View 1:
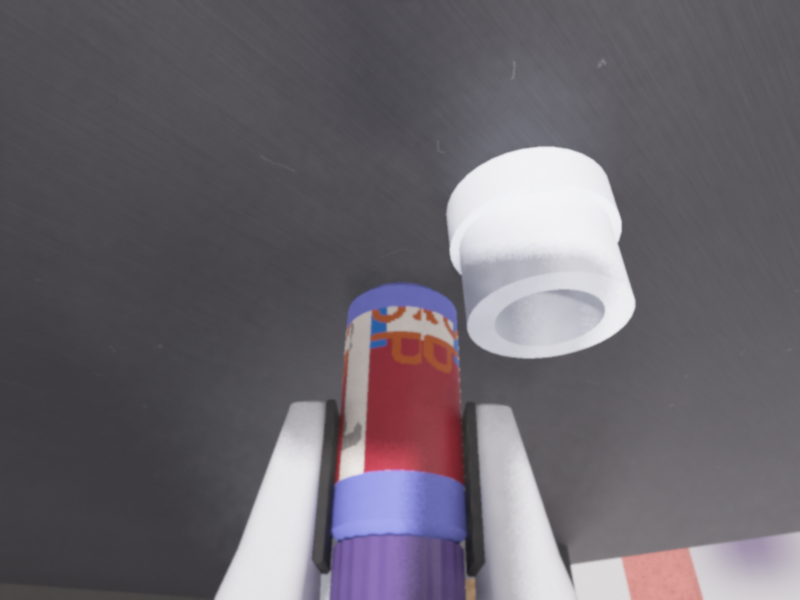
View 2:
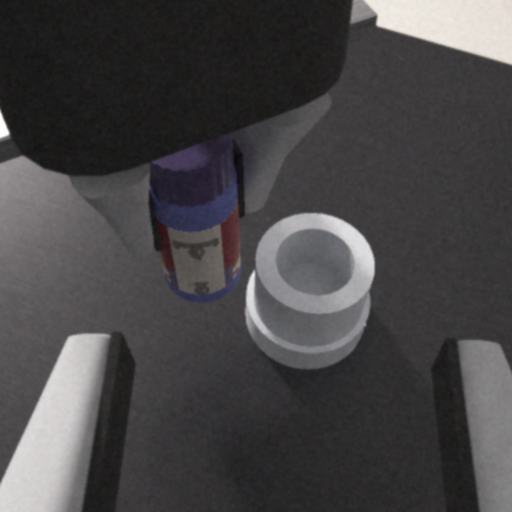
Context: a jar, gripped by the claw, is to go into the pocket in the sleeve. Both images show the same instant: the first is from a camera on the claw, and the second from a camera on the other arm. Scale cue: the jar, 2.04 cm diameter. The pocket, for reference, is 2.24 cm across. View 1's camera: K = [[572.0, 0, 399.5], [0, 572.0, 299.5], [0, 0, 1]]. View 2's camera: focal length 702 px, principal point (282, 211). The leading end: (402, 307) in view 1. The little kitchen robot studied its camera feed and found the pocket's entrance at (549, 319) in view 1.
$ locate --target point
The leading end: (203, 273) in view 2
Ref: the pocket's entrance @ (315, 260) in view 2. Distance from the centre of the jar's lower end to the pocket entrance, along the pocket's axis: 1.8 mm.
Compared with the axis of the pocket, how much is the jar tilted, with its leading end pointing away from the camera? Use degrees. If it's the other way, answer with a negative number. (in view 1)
1

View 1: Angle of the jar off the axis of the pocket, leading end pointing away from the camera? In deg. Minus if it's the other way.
1

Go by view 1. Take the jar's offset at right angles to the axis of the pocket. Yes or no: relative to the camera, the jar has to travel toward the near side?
No

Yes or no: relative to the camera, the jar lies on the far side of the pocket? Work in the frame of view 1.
No

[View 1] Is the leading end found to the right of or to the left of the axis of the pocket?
Left

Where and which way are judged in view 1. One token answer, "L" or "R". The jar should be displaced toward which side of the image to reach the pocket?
R

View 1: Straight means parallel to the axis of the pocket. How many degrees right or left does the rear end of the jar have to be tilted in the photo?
2° right.

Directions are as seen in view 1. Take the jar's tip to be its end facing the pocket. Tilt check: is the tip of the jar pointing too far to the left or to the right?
right
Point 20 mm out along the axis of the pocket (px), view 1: (567, 411)
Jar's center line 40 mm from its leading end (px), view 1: (398, 529)
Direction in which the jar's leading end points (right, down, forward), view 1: [0.02, -0.83, 0.56]
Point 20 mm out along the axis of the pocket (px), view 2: (323, 218)
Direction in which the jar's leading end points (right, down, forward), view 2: [-0.02, 0.59, 0.80]
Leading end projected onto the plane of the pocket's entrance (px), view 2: (203, 276)
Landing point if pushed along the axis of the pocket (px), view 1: (402, 299)
